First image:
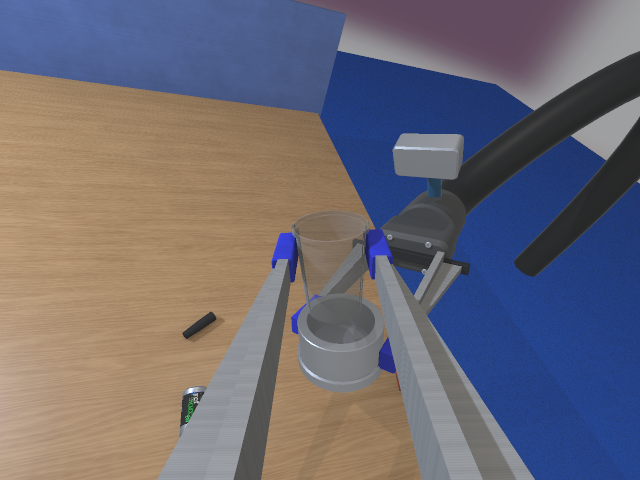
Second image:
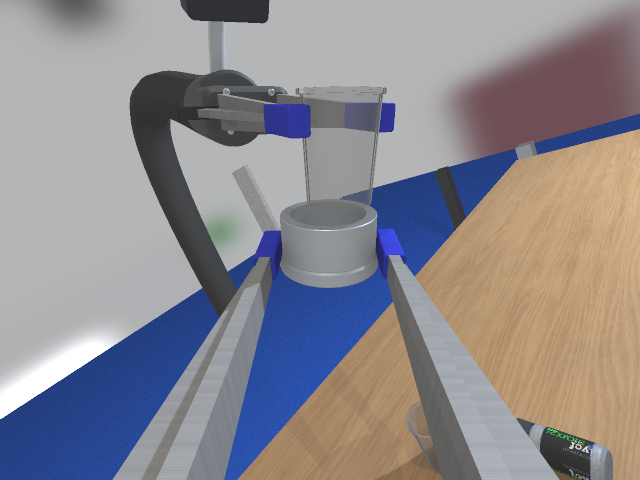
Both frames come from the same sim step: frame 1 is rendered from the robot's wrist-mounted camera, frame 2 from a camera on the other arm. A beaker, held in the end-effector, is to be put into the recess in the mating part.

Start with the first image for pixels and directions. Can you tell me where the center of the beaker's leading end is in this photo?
(334,304)
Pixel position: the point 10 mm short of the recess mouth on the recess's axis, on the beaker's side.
(340,304)
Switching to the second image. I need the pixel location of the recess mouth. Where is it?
(328,212)
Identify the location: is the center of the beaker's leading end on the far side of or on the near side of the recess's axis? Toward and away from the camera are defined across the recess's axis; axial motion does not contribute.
Near side
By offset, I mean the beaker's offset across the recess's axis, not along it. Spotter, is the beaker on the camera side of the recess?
Yes
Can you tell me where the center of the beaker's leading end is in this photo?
(338,201)
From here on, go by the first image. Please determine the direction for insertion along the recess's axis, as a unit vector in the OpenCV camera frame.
[0.04, 0.89, 0.45]
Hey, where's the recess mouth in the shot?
(340,318)
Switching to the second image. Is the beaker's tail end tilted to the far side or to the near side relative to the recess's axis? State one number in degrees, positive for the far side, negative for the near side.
0
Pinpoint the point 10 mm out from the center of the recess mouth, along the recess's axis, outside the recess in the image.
(327,192)
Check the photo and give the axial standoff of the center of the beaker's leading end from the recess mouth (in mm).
6.2
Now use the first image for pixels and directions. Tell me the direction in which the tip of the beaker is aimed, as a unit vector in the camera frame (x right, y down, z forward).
[0.06, 0.90, 0.44]
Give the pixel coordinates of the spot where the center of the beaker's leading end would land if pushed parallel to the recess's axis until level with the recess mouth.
(334,313)
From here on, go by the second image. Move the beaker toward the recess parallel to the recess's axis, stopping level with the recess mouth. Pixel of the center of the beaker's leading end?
(338,213)
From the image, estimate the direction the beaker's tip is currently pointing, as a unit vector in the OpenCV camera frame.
[0.01, 0.92, 0.39]
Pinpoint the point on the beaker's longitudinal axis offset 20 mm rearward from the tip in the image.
(339,159)
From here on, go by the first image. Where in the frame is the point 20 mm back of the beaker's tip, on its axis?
(332,274)
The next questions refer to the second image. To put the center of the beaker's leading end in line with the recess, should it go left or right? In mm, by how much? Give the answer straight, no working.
5.3 mm left
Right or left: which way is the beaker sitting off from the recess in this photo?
right
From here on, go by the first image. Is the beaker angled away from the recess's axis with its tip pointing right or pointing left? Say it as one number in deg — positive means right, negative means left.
1
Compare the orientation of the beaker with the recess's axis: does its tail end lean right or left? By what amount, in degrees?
1° left
